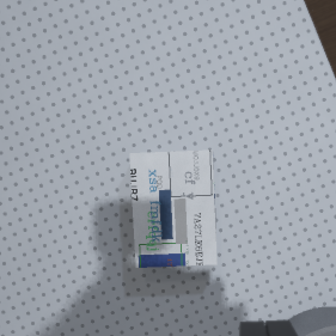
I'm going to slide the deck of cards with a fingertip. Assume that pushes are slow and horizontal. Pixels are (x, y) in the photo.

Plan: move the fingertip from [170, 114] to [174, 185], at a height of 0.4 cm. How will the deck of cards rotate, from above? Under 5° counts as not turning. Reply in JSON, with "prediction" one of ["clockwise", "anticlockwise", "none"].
{"prediction": "none"}
